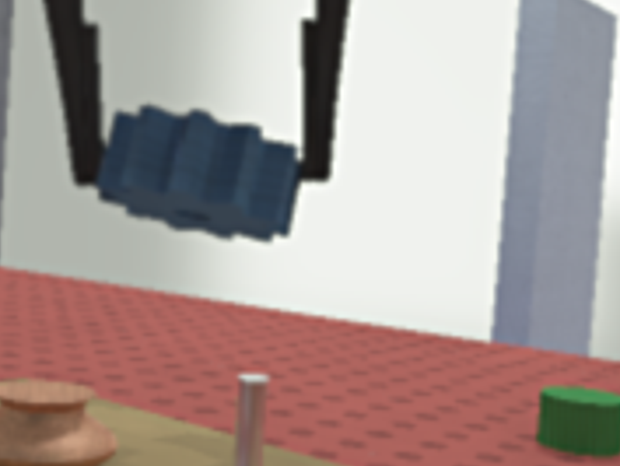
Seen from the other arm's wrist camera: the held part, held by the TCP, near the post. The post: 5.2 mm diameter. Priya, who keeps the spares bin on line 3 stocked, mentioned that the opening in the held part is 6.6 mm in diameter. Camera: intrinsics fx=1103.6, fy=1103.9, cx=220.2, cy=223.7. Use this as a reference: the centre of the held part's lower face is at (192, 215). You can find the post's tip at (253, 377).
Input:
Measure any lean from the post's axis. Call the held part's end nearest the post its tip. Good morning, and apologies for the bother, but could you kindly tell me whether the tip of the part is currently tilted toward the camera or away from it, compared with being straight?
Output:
Toward
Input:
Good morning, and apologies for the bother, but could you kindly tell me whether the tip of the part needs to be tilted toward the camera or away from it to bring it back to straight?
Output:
Away
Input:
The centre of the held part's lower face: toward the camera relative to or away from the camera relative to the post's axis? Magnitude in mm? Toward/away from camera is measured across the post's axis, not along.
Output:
Hard to tell from this view: somewhere between 4.0 mm toward and 10.0 mm away. A closer look or another angle would help.
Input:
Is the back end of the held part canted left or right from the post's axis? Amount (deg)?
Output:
8 degrees right
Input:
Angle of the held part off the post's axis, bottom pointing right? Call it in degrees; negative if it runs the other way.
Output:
-8
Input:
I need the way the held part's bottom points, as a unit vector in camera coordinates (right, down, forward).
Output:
[-0.21, 0.96, -0.20]
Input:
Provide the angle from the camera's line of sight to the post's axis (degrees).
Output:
79
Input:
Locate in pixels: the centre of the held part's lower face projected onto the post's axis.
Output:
(264, 220)
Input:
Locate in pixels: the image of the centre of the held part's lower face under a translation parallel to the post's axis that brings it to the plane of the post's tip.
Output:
(181, 373)
